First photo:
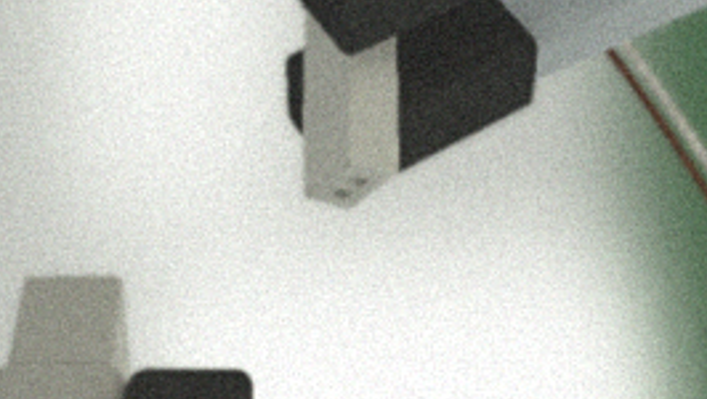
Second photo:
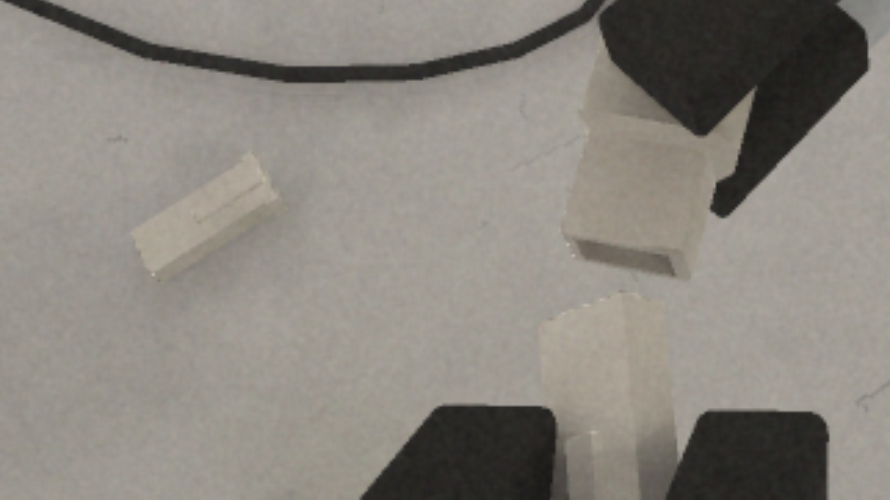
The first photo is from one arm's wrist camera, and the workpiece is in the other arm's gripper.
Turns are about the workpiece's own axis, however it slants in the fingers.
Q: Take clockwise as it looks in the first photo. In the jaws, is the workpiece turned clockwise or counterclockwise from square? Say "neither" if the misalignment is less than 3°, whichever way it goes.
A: Clockwise
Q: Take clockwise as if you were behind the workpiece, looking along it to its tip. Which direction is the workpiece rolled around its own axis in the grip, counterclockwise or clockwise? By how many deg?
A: 31° counterclockwise
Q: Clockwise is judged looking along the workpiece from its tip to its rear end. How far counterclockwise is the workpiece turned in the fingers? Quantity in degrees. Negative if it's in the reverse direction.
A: -31
